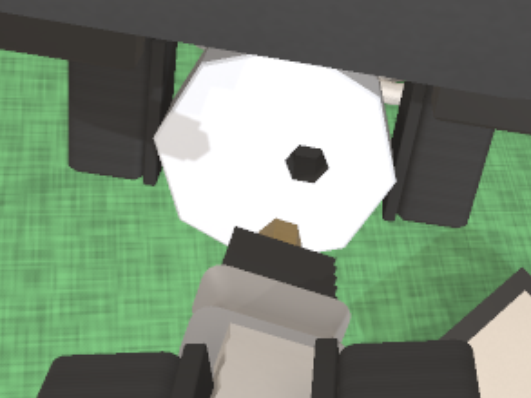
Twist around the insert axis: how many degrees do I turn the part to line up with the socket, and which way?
8.6°, counterclockwise
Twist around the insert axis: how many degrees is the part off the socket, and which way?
8.6°, clockwise
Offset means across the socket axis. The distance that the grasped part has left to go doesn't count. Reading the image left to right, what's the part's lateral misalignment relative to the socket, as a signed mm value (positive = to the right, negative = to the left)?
-2.6 mm
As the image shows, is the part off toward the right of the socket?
No
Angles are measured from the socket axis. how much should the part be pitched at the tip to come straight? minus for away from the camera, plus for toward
+7.1°
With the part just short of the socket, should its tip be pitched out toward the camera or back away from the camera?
Out toward the camera
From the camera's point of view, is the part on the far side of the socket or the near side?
The far side
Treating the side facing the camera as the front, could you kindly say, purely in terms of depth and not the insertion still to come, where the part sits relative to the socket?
Behind it
